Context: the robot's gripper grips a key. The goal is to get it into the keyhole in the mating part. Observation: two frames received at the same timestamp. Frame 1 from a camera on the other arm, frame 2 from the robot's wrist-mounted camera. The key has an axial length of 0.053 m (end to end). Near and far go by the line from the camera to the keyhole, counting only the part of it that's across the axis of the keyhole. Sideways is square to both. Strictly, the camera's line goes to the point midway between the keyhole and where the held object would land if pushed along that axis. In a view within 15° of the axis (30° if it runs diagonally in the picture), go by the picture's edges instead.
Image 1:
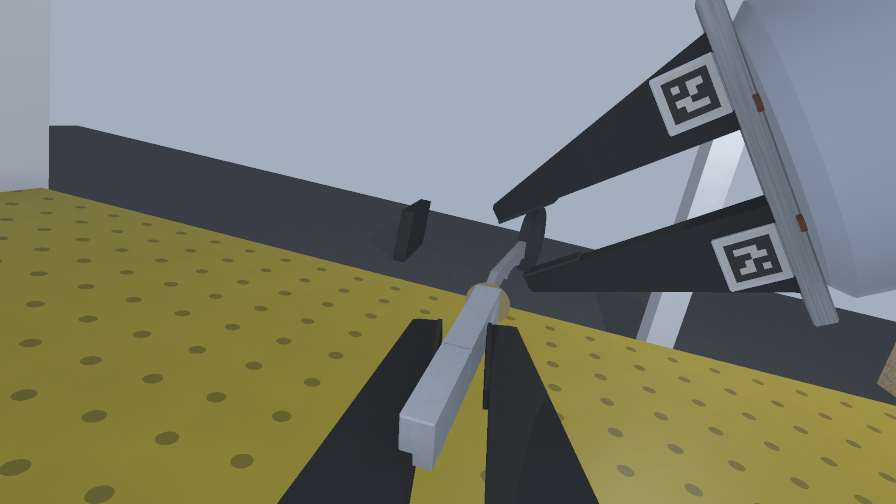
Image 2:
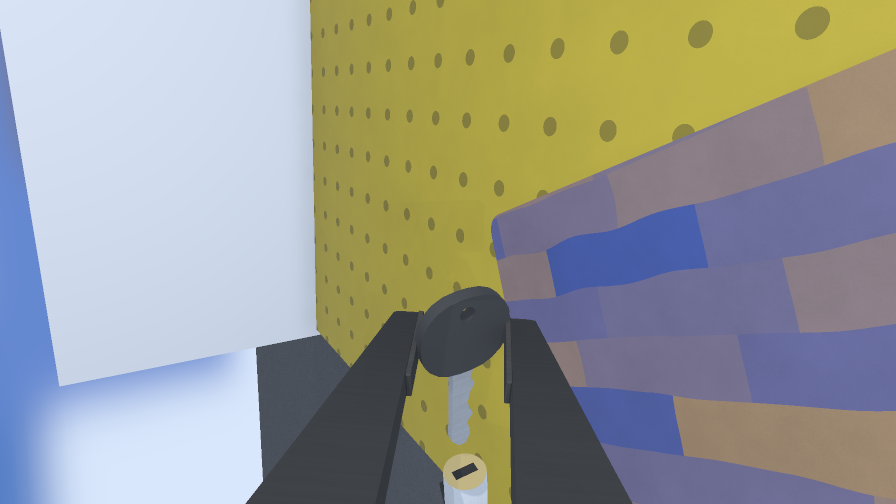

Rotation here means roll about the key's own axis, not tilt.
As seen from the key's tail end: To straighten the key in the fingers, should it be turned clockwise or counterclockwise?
clockwise

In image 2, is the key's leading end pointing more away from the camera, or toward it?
away

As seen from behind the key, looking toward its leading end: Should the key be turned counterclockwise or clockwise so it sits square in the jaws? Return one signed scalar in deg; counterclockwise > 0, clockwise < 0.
-31
